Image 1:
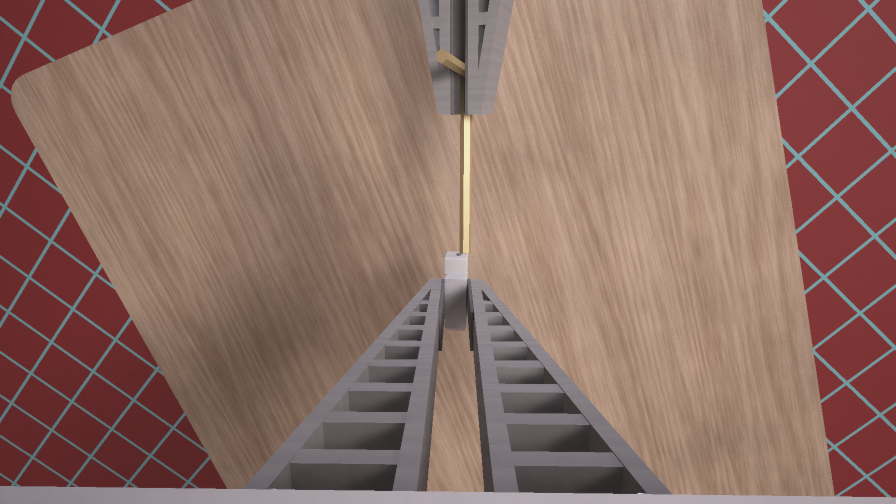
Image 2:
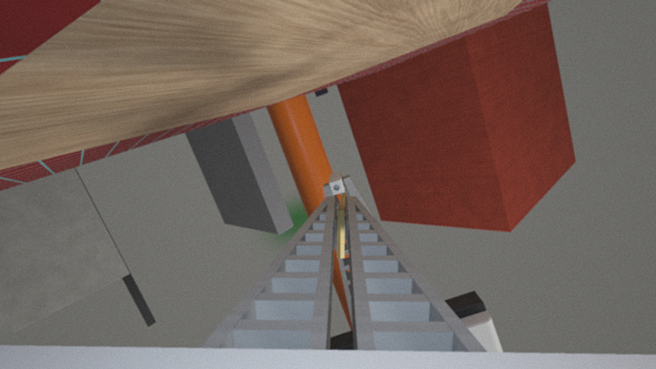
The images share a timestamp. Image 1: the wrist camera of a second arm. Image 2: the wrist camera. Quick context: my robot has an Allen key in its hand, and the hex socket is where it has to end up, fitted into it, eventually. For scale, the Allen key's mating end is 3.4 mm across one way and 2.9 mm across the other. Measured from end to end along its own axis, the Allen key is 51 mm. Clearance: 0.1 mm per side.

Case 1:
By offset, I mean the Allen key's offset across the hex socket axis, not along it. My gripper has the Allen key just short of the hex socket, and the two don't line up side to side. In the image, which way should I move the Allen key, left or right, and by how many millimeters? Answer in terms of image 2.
Left, 4.4 mm

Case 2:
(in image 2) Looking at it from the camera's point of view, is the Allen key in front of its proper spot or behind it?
behind

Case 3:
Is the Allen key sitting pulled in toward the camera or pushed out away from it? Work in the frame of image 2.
Pushed out away from the camera, 4.0 mm.

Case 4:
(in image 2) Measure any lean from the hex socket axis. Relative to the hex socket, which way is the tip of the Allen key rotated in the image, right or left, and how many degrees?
Right, 3 degrees

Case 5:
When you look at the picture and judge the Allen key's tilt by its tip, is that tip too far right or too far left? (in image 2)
The tip is too far right.

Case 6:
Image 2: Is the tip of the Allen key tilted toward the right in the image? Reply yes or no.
yes

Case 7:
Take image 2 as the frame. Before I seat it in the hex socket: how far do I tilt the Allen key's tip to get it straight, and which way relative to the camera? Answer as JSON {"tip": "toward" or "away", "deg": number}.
{"tip": "toward", "deg": 8}

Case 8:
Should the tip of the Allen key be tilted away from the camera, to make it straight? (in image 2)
No
